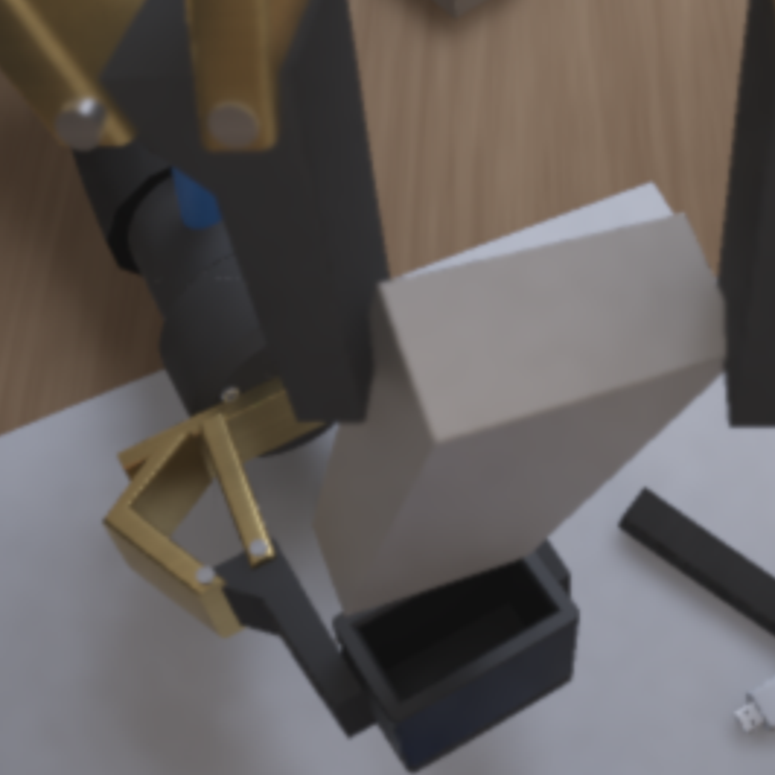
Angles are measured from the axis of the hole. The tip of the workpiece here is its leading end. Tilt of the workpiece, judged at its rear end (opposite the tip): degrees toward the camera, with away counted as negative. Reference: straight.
15.2°
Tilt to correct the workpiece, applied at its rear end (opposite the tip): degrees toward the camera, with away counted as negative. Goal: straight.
-15.2°
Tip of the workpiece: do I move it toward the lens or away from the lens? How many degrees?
Toward the lens, 15.2°
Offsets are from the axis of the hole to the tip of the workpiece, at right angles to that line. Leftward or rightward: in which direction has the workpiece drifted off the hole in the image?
Leftward
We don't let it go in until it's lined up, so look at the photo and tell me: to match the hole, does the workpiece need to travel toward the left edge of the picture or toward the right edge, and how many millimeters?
Toward the right edge, 5.0 mm
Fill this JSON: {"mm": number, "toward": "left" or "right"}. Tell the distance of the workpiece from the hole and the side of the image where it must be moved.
{"mm": 5.0, "toward": "right"}
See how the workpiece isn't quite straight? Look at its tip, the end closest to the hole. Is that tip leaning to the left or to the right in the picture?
Left
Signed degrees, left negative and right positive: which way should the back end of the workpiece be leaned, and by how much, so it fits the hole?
-10.9°
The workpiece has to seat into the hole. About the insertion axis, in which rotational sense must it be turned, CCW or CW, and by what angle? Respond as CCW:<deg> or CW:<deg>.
CCW:8.9
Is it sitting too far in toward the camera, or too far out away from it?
Too far out away from it
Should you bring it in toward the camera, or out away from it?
In toward the camera
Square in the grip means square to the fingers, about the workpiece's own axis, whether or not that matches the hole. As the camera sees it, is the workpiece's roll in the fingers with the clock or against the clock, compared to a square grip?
against the clock
